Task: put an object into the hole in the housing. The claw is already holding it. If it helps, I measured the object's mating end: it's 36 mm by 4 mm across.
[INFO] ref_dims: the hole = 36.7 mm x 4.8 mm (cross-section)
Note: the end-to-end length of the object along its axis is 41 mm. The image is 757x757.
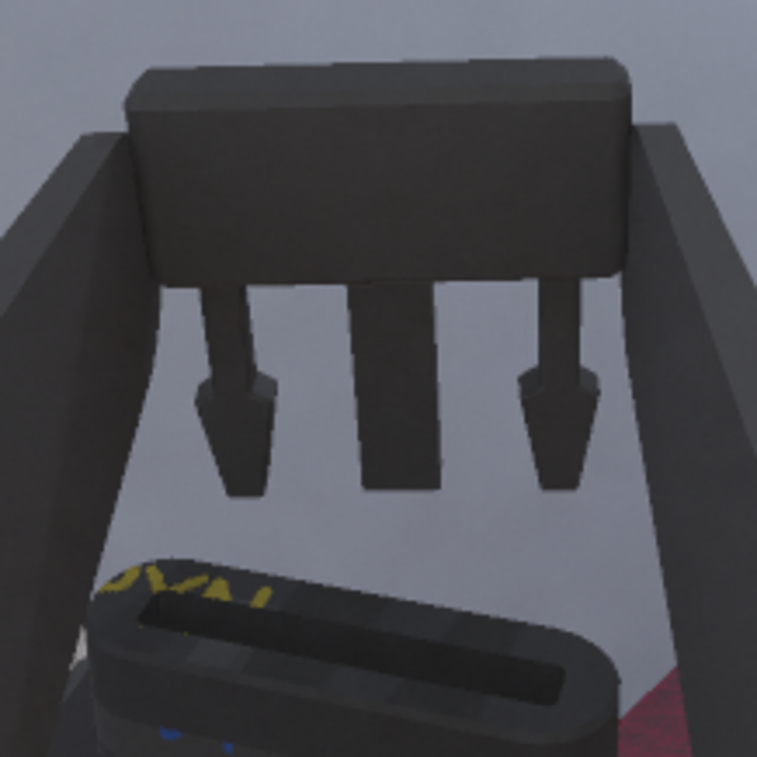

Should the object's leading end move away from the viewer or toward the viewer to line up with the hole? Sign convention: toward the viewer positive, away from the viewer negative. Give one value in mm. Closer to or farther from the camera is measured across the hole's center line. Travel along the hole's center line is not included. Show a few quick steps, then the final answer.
Leading end at (403, 480), hole at (346, 644)
Gap along the axis ≈ 4.9 mm
Pushed straight in, it lands at (403, 523)
Its miss has a component of 117.7 px away from the viewer
Scale that way ≈ 7.32 px/mm
Offset = 117.7 / 7.32 = 16.1 mm
=> 16.1

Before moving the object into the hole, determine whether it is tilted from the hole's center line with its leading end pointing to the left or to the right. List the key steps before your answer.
Leading end at (403, 480)
30 mm back along its center line: (385, 198)
If it were straight, that would be at (397, 182)
The difference has a component of 12.6 px to the left
At about 11.95 px/mm, that's 12.6 / 11.95 = 1.1 mm
Its rear end leans asin(1.1 / 30) = 2° that way, so its leading end points to the right
=> right

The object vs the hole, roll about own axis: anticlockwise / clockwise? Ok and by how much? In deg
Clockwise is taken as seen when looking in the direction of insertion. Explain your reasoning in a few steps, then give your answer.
Across its leading end, its midline runs from (228, 483) to (578, 476)
Matched to the hole, that would run from (241, 453) to (574, 508)
So it's rolled about 15° anticlockwise
=> anticlockwise, 15°

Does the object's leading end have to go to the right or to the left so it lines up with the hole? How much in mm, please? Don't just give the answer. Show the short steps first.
Leading end at (403, 480), hole at (346, 644)
Gap along the axis ≈ 4.9 mm
Pushed straight in, it lands at (403, 523)
Its miss has a component of 60.8 px to the right
Scale that way ≈ 11.31 px/mm
Offset = 60.8 / 11.31 = 5.4 mm
=> left, 5.4 mm

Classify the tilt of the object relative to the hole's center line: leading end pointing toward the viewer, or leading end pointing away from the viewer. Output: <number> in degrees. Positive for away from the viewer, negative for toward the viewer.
5

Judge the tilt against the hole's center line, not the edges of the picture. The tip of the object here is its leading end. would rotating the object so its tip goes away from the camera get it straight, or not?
no
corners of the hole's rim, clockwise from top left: (159, 587), (568, 667), (556, 708), (133, 623)
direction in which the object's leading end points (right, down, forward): [0.03, 0.88, 0.47]
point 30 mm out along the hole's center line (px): (333, 327)
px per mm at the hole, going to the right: 12.0
